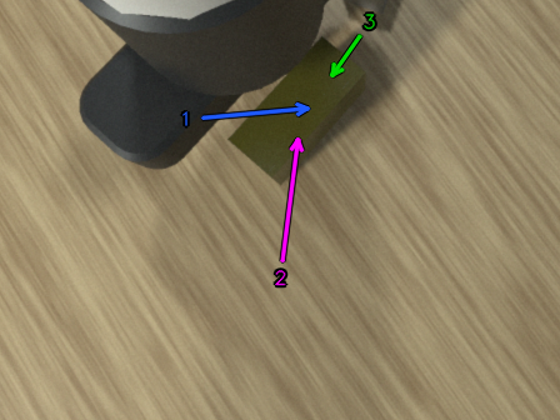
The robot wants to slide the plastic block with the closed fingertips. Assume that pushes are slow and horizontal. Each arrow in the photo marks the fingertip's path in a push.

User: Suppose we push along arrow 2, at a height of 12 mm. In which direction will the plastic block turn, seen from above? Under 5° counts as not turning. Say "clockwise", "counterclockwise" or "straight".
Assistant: clockwise
